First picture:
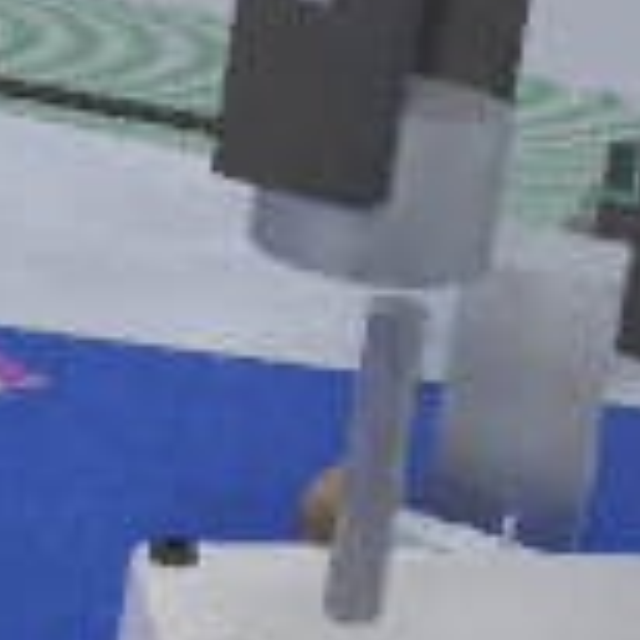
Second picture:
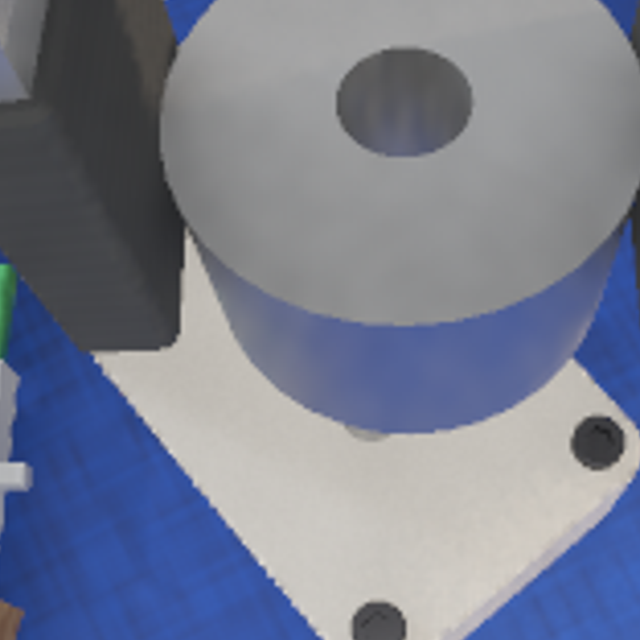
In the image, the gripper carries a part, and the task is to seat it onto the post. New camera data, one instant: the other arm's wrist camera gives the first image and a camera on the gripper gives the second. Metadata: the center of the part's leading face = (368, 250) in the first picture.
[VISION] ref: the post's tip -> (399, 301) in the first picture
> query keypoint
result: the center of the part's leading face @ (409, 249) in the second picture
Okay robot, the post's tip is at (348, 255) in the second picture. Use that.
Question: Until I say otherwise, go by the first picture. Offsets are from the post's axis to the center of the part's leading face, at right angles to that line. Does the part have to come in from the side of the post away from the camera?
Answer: No
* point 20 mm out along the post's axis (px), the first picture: (424, 149)
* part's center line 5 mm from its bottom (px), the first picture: (374, 212)
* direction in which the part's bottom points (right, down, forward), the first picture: [-0.15, 0.98, 0.11]
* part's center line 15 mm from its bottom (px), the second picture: (405, 146)
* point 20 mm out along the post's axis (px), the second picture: (329, 124)
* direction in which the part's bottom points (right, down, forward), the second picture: [0.02, 0.19, 0.98]
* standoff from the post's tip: 6.9 mm
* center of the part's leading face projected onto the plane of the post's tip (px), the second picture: (410, 287)
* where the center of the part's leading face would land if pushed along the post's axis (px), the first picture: (359, 304)

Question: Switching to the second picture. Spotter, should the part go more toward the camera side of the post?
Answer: No
